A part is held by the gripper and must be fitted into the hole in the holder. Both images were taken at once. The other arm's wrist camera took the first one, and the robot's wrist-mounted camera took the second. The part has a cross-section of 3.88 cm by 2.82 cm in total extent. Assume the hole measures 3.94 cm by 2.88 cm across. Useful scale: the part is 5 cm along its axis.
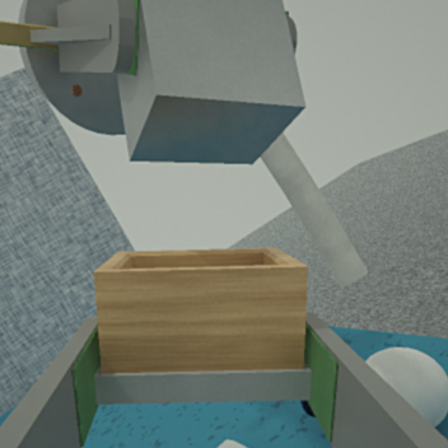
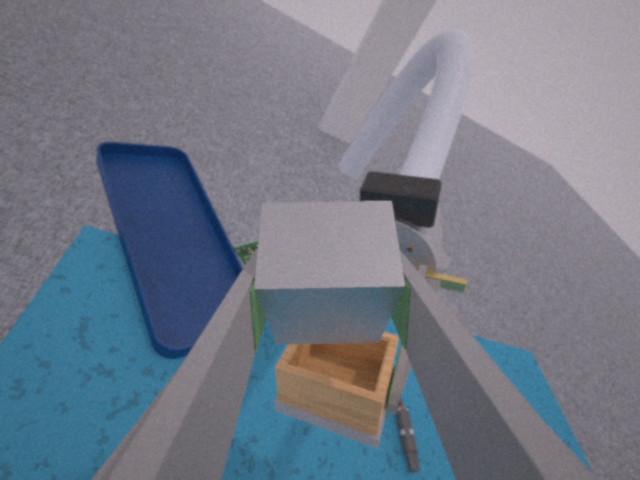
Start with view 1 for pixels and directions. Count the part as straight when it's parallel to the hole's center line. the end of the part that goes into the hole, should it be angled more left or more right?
left
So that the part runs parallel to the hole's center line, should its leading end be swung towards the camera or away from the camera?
away
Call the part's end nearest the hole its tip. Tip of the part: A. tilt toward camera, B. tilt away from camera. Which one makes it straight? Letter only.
B
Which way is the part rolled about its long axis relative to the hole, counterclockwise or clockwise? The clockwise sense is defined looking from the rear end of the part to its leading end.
counterclockwise
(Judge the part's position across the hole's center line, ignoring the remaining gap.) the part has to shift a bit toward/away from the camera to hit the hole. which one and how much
toward, 6.8 mm
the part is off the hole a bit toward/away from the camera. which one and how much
away, 6.8 mm
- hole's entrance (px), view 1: (198, 257)
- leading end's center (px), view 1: (212, 135)
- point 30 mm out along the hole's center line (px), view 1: (196, 137)
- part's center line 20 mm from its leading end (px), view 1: (200, 67)
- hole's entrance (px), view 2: (340, 350)
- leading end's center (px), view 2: (327, 308)
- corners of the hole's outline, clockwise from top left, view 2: (312, 318), (388, 339), (374, 390), (287, 362)
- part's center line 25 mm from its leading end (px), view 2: (327, 281)
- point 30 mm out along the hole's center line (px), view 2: (342, 302)
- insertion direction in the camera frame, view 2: [-0.01, 0.84, 0.54]
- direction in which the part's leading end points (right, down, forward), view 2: [0.00, 0.53, 0.85]
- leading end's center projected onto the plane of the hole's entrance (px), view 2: (325, 358)
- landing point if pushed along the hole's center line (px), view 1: (214, 254)
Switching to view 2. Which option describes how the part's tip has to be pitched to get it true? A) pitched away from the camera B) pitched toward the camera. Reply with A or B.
B
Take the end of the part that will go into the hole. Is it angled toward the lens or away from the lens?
Away from the lens
